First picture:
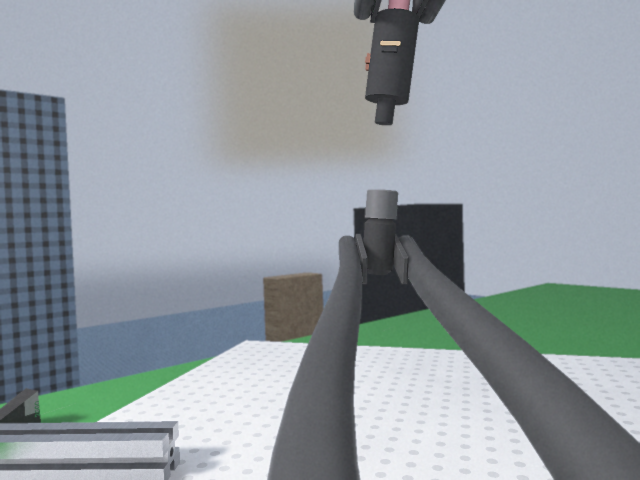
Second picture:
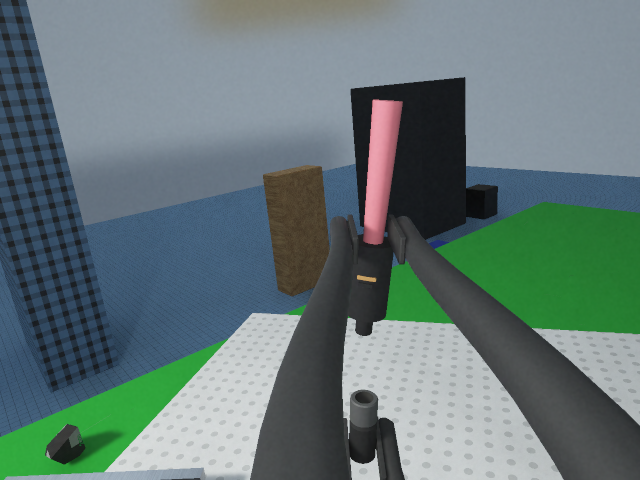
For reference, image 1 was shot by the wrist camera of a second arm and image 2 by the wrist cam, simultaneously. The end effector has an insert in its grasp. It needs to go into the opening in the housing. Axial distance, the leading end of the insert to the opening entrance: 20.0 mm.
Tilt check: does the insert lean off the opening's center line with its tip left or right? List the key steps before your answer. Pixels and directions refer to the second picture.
Tip at (363, 331)
50 mm back along its center line: (379, 177)
If it were straight, that would be at (369, 177)
The difference has a component of 10.6 px right
At about 3.53 px/mm, that's 10.6 / 3.53 = 3.0 mm
Its back end leans asin(3.0 / 50) = 3° that way, so its tip points left
Answer: left
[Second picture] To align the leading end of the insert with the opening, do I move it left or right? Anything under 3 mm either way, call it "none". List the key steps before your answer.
Tip at (363, 331), opening at (364, 397)
Gap along the axis ≈ 20.0 mm
Pushed straight in, it lands at (361, 384)
Its miss has a component of 3.2 px left
Scale that way ≈ 3.08 px/mm
Offset = 3.2 / 3.08 = 1.0 mm
Answer: none
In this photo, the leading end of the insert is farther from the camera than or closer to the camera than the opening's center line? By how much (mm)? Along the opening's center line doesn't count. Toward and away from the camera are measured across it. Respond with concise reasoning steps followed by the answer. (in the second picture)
The second picture: tip at (363, 331), opening at (364, 397)
The first picture: tip at (383, 123), opening at (382, 190)
Let g be the gap along the axis, d the offset away from the second picture's camera, and s the offset to the right in the second picture
s ≈ -1.1 mm
In the second picture it looks 19.9 mm out along the axis: 0.79 g + 0.61 d = 19.9
In the first picture it looks 19.7 mm out along the axis: 1.0 g - 0.05 d = 19.7
Solving: g = 20.0 mm, d = 6.7 mm
Answer: farther, 6.7 mm
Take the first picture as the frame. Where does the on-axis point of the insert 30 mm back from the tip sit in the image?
(396, 20)
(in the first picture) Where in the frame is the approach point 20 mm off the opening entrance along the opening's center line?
(387, 119)
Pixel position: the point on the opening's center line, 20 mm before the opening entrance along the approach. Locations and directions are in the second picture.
(366, 343)
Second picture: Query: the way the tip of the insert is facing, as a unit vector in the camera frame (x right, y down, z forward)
[-0.06, 0.94, 0.33]
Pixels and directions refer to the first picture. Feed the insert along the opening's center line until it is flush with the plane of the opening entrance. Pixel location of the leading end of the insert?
(378, 191)
